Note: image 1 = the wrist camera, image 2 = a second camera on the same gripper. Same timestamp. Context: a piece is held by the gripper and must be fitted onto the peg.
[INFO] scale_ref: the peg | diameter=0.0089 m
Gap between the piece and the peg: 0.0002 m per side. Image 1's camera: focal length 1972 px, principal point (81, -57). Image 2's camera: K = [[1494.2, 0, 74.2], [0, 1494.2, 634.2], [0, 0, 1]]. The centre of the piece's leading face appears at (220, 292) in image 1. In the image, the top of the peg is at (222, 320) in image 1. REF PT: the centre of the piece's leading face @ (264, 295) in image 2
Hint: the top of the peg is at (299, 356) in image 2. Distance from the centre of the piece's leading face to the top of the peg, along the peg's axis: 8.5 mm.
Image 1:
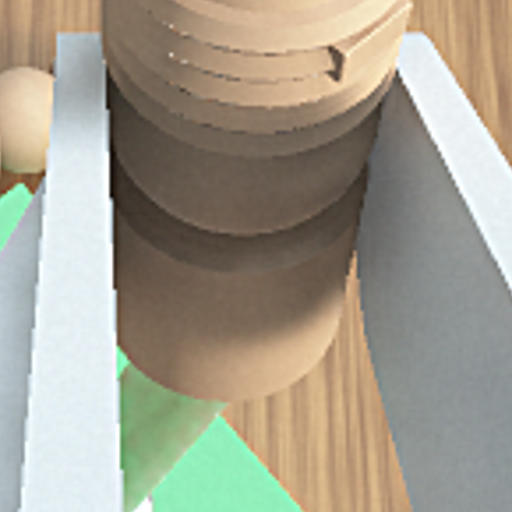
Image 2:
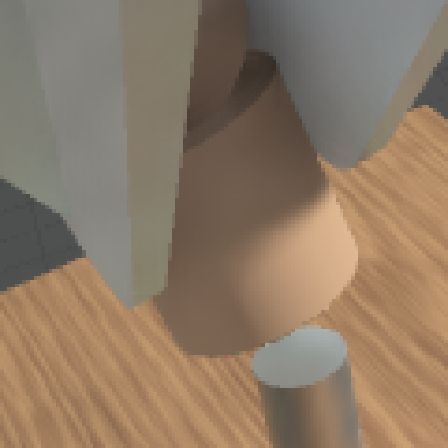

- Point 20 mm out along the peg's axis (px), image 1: (288, 233)
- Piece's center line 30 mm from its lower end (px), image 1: (246, 56)
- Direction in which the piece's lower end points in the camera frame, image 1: [0.00, 0.63, 0.78]
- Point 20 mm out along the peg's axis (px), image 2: (260, 169)
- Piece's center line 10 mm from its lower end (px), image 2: (218, 200)
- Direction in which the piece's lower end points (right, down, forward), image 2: [0.47, 0.68, 0.56]
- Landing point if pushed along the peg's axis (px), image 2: (280, 369)
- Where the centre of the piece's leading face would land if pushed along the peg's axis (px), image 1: (195, 326)
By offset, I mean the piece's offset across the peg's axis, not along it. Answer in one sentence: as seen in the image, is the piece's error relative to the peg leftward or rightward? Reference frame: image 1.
Its error is leftward.
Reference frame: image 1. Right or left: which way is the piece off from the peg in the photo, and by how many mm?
Left, 2 mm
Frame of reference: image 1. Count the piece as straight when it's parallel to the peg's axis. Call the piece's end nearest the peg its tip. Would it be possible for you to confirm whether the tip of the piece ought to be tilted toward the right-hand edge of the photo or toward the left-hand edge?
It ought to be tilted toward the left-hand edge.
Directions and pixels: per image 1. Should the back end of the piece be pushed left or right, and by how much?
Right, 9°
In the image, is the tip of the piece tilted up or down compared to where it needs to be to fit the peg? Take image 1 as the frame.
down
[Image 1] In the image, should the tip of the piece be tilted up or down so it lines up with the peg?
up
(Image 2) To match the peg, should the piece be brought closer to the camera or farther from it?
Farther
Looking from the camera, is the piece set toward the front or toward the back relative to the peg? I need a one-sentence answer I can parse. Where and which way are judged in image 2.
It is set toward the front.
